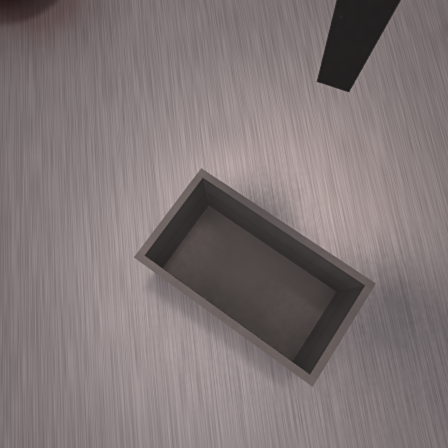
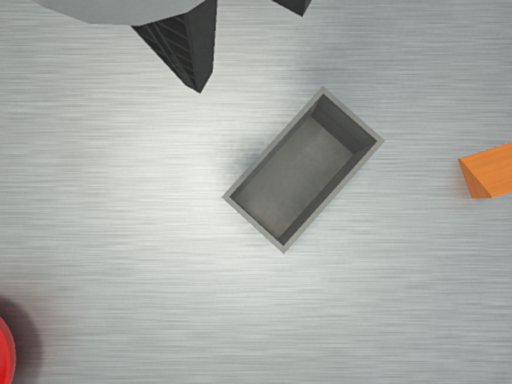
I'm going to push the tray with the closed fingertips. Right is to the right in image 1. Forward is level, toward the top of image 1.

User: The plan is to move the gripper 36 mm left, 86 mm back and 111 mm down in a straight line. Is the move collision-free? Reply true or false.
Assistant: false
